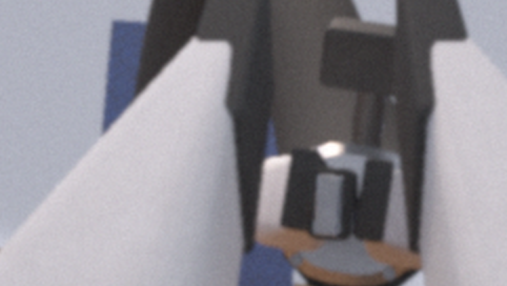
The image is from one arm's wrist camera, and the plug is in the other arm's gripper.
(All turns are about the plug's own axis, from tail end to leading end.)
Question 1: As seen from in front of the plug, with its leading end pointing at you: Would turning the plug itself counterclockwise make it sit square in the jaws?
no
